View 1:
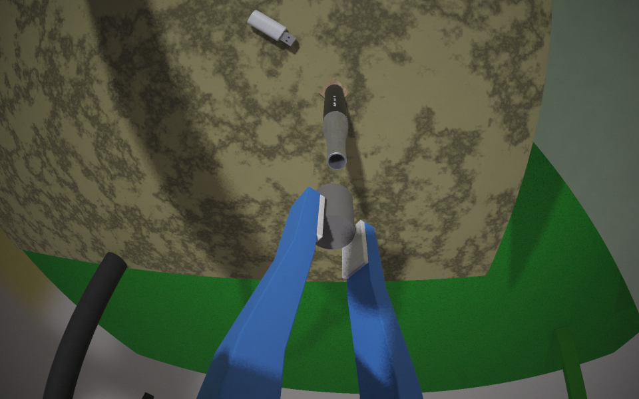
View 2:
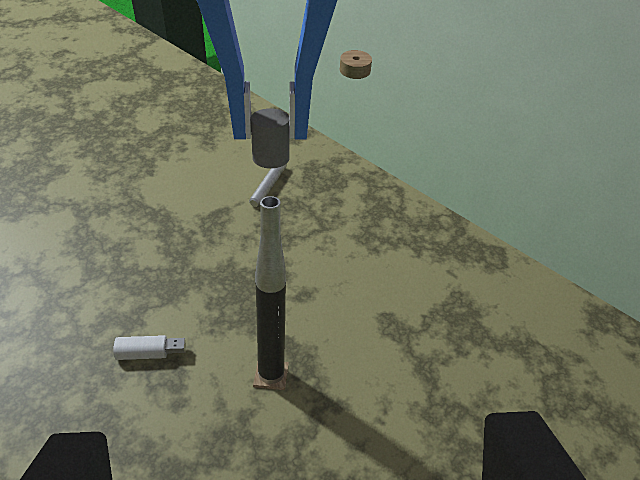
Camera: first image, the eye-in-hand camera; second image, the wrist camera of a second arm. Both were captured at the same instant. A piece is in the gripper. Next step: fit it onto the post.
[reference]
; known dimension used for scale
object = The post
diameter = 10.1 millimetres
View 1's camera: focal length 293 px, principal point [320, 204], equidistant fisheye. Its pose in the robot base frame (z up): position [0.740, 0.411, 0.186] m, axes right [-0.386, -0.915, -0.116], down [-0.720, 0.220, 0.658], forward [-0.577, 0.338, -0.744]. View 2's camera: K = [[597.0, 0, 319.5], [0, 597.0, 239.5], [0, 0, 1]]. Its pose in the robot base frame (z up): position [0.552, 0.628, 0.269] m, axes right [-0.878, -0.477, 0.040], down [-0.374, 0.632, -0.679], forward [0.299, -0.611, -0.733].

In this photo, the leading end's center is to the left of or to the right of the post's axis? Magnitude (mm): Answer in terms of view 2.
0 mm
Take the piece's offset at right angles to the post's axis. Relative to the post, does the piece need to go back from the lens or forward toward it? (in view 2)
Back from the lens, 4 mm.
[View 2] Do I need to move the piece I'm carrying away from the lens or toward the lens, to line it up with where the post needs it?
I need to move it away from the lens.
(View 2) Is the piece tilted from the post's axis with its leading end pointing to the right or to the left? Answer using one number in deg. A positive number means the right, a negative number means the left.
+1
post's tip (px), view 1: [336, 161]
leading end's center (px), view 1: [332, 200]
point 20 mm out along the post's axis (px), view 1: [337, 183]
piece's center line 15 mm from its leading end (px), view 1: [332, 222]
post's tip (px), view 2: [270, 202]
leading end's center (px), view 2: [271, 158]
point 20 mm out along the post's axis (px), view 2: [270, 168]
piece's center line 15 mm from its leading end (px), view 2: [270, 129]
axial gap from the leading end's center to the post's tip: 28 mm
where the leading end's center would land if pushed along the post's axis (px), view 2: [271, 206]
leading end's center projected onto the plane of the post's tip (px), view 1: [332, 167]
